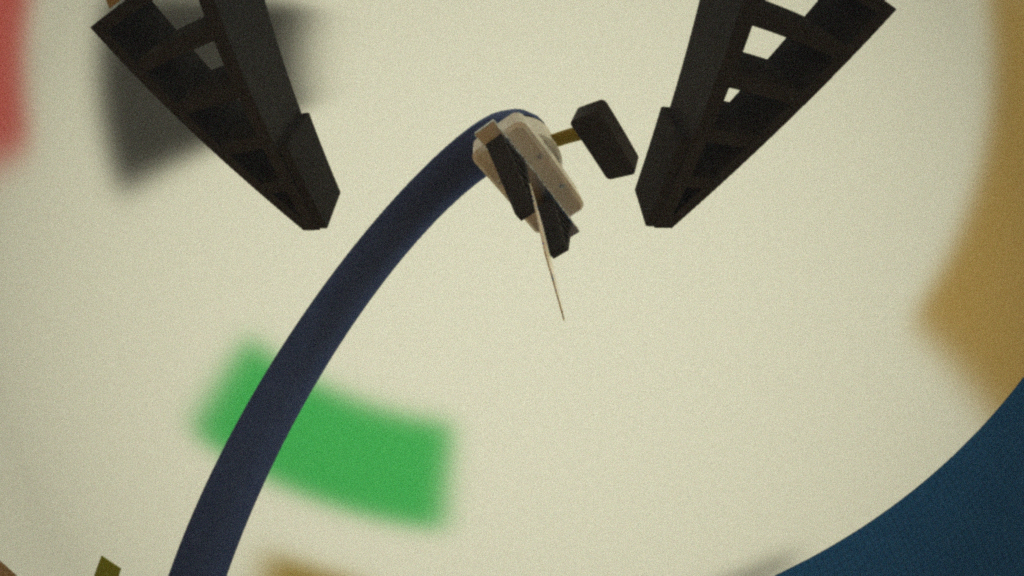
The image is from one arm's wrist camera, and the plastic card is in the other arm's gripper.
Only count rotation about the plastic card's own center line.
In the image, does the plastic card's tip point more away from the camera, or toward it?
toward
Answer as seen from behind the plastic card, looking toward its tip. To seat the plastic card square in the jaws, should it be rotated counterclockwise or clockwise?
clockwise
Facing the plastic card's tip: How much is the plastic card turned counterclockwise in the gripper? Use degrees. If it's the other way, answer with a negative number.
-20
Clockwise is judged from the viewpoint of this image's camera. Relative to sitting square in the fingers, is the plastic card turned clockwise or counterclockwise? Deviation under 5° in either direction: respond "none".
clockwise
